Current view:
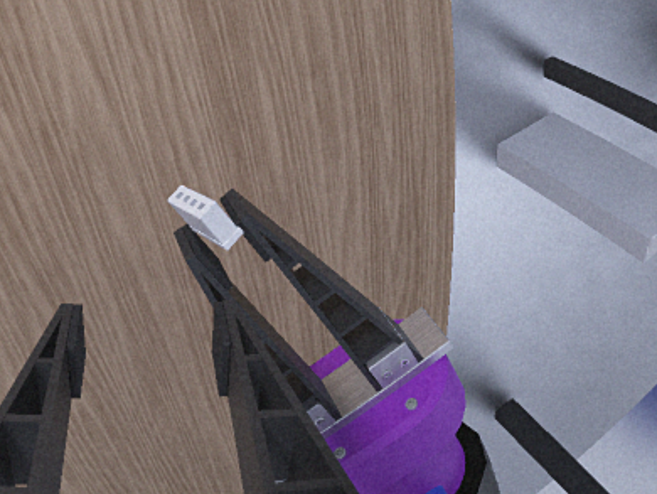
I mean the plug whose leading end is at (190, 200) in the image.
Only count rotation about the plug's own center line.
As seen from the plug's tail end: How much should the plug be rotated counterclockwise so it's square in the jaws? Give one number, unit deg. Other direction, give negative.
19
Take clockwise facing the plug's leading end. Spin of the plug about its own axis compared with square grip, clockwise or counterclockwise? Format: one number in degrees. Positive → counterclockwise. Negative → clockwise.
19
